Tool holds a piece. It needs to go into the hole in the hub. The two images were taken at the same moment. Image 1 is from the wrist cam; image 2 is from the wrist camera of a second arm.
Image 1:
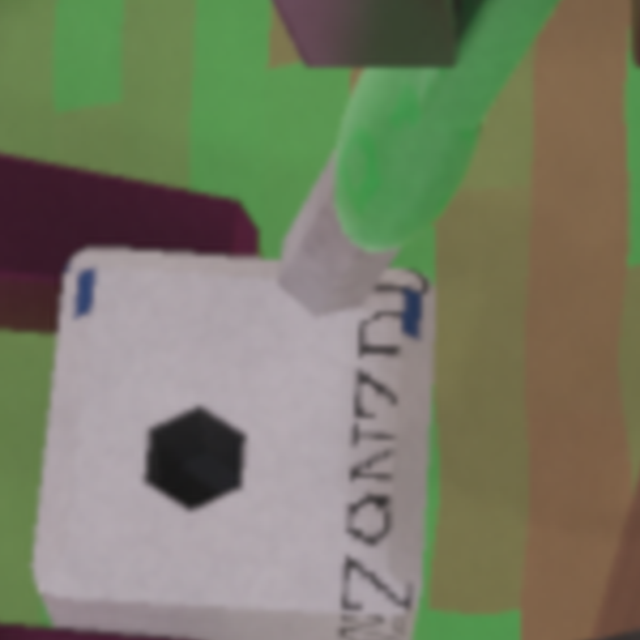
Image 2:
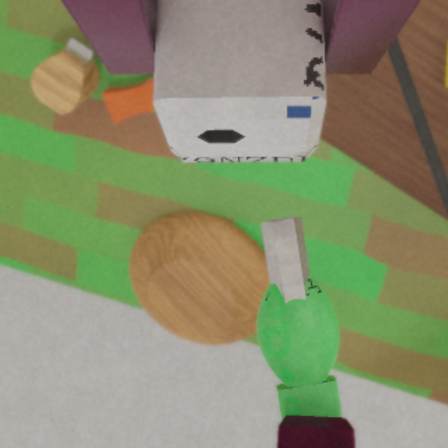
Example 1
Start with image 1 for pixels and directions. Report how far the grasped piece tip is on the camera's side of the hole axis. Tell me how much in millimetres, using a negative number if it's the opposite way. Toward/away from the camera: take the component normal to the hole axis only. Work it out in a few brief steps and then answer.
Image 1: leading end at (321, 275), hole at (195, 458)
Image 2: leading end at (281, 219), hole at (221, 136)
Let g be the gap along the axis, d the offset away from image 1's camera, and s the offset to the right in image 1
s ≈ 7.6 mm
In image 1 it looks 9.2 mm out along the axis: 0.31 g + 0.95 d - 0.08 s = 9.2
In image 2 it looks 11.4 mm out along the axis: 0.95 g - 0.06 d + 0.32 s = 11.4
Solving: g = 9.9 mm, d = 7.1 mm
Final answer: -7.1

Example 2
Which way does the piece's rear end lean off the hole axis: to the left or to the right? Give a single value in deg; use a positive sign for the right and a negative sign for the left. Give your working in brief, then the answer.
Leading end at (321, 275)
20 mm back along its center line: (437, 84)
If it were straight, that would be at (325, 120)
The difference has a component of 115.4 px to the right
At about 20.51 px/mm, that's 115.4 / 20.51 = 5.6 mm
Its rear end leans asin(5.6 / 20) = 16° that way, so its leading end points to the left
Final answer: +16

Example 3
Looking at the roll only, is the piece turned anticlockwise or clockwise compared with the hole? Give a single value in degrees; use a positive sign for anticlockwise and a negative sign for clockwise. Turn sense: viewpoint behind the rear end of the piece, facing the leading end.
-5

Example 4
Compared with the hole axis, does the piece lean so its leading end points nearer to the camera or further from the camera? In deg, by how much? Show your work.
Leading end at (321, 275)
20 mm back along its center line: (437, 84)
If it were straight, that would be at (325, 120)
The difference has a component of 40.9 px further from the camera
At about 18.54 px/mm, that's 40.9 / 18.54 = 2.2 mm
Its rear end leans asin(2.2 / 20) = 6° that way, so its leading end points nearer to the camera
Final answer: Nearer, 6°
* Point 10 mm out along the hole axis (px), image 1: (188, 402)
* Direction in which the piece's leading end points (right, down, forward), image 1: [-0.35, 0.45, 0.82]
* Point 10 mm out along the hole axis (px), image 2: (220, 209)
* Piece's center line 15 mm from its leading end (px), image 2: (297, 326)
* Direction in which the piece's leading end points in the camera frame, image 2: [-0.15, -0.99, 0.03]
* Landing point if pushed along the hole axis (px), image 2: (280, 151)
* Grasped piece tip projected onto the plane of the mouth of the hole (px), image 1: (319, 337)

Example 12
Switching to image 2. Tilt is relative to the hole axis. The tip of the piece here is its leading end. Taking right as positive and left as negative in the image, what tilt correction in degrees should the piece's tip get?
8°

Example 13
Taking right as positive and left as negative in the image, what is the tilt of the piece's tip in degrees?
-8°
